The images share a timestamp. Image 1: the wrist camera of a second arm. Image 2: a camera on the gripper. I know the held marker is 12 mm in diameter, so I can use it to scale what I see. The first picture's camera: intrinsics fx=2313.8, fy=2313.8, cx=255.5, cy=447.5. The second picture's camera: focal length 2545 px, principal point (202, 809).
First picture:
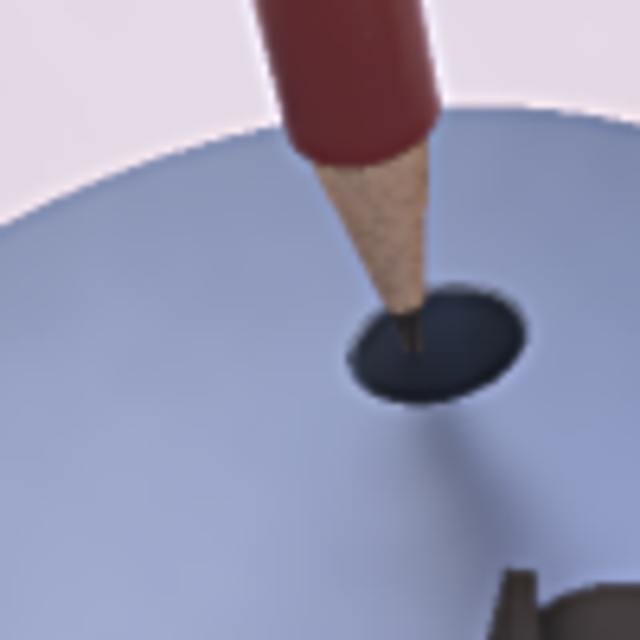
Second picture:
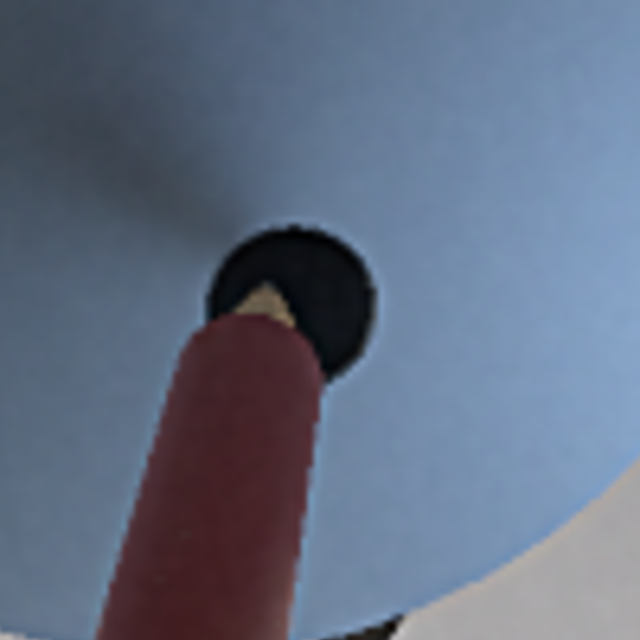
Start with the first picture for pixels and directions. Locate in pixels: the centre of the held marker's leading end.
(414, 350)

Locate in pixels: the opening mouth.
(437, 342)

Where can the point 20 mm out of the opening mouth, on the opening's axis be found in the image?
(388, 153)

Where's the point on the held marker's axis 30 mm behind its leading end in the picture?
(354, 77)

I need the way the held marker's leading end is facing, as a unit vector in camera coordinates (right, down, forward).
[0.20, 0.64, 0.74]

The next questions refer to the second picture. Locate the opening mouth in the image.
(291, 310)

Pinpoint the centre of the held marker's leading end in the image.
(269, 287)

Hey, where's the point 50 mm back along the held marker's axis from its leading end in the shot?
(224, 492)

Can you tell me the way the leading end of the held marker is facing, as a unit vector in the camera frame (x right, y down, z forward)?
[0.09, -0.47, 0.88]

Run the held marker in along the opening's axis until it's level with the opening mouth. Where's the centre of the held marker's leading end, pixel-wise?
(267, 279)

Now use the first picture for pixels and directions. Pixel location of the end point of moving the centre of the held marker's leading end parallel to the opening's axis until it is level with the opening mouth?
(419, 370)

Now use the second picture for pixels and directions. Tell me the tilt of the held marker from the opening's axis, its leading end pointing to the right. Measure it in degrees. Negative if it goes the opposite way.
7.1

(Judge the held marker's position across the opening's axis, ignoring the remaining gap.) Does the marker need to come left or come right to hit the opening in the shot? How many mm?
Right, 1.5 mm

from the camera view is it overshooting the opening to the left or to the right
to the left

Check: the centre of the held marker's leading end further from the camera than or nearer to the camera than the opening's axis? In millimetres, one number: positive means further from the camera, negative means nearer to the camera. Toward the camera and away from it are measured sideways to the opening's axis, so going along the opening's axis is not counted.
-3.4

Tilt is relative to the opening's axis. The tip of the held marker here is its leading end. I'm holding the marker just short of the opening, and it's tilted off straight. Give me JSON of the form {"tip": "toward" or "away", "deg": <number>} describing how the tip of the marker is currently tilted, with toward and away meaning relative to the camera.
{"tip": "away", "deg": 2.6}

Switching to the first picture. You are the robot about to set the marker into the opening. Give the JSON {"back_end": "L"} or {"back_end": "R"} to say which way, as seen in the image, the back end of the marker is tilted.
{"back_end": "R"}

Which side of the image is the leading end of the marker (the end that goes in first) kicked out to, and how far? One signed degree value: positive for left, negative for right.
1.7°
